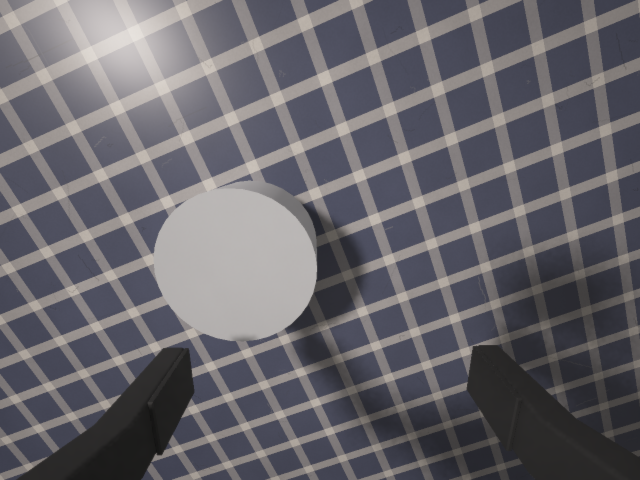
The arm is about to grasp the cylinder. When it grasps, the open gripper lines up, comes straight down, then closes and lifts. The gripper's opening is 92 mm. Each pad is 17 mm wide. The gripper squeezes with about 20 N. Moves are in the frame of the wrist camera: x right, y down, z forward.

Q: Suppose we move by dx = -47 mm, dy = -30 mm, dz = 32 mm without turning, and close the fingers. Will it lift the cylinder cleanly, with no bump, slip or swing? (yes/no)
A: yes

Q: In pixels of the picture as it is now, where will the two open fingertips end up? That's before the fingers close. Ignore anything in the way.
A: (115, 269) and (326, 268)
